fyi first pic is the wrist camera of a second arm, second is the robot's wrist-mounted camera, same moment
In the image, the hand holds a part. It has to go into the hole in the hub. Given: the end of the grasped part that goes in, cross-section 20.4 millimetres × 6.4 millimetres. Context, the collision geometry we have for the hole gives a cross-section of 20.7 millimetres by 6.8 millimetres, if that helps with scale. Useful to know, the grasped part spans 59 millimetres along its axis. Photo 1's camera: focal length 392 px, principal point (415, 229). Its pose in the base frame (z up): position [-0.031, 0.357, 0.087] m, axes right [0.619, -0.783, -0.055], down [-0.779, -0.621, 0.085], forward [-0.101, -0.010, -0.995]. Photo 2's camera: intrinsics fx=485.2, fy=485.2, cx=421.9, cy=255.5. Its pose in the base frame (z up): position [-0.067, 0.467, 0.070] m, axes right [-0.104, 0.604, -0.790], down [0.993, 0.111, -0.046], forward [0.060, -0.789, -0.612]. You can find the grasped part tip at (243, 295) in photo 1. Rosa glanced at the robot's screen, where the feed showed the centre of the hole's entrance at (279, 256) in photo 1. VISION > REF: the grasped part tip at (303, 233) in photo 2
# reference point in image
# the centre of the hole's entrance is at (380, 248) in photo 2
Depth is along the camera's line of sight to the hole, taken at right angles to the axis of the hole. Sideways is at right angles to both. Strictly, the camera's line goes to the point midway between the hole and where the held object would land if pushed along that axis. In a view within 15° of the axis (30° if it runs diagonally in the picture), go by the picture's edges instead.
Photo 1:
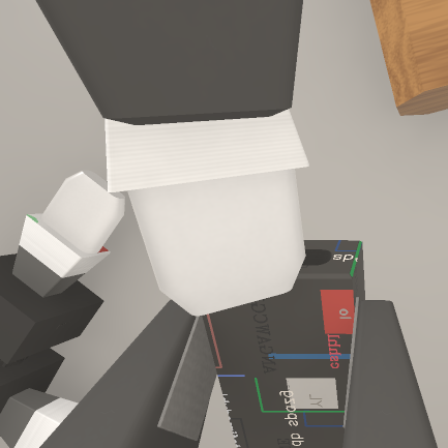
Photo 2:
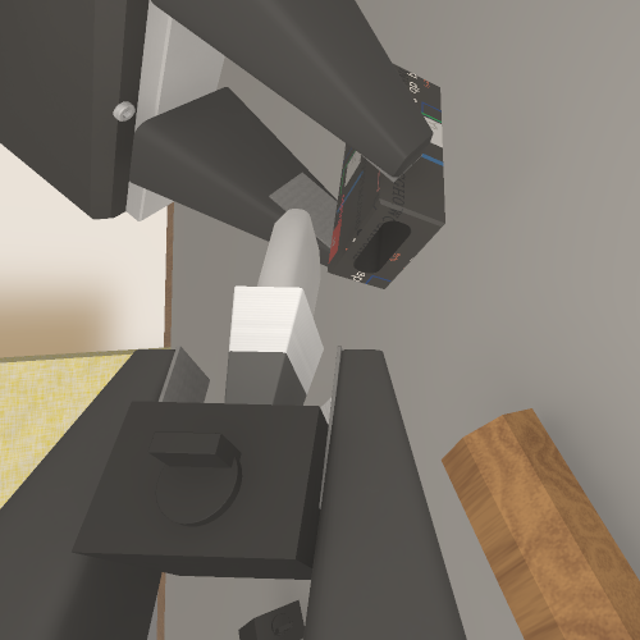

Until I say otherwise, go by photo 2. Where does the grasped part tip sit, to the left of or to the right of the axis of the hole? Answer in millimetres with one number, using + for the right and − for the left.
-16.9
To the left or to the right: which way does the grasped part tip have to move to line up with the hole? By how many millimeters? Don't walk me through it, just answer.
right, 16.9 mm
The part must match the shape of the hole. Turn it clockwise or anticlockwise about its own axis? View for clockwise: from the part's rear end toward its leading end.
clockwise
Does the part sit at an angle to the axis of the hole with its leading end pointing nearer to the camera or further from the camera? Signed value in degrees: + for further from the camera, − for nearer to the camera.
0
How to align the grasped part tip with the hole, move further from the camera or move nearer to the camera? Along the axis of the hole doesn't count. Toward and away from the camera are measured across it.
further
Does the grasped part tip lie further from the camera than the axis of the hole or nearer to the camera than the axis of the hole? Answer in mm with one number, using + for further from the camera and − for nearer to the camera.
-5.3
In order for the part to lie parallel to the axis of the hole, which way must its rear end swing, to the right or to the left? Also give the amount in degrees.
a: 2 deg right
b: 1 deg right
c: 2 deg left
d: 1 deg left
a
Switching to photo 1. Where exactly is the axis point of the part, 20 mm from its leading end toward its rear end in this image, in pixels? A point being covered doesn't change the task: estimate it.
(216, 173)
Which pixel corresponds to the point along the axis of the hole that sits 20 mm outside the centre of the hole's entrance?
(265, 159)
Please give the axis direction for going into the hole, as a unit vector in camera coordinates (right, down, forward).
[-0.01, 0.91, 0.41]
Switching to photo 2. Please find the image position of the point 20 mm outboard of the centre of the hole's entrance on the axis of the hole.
(375, 327)
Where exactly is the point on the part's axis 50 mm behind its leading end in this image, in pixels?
(243, 493)
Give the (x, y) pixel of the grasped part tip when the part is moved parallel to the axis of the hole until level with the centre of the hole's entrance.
(305, 224)
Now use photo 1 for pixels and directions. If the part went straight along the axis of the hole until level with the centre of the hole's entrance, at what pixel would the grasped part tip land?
(245, 309)
